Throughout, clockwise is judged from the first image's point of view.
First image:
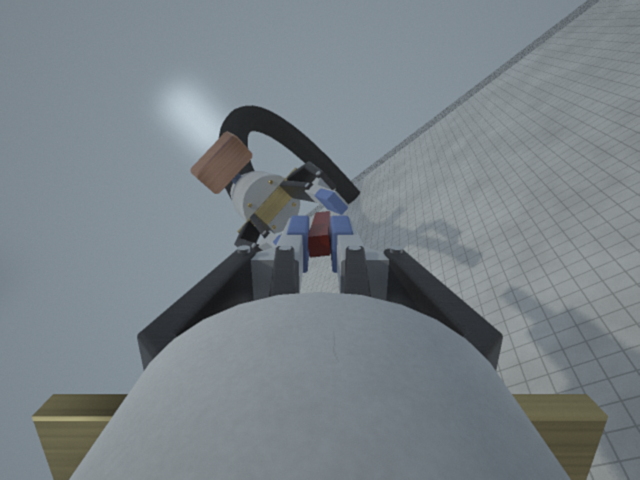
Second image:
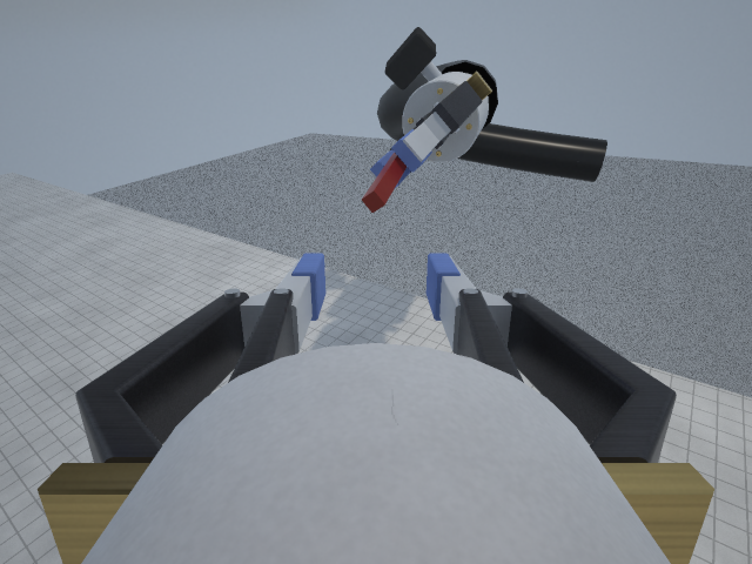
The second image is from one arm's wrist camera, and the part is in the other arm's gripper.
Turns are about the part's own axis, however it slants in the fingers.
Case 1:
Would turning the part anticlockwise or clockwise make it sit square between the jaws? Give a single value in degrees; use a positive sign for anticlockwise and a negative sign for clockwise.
-7
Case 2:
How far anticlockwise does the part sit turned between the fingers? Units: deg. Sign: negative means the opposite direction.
7
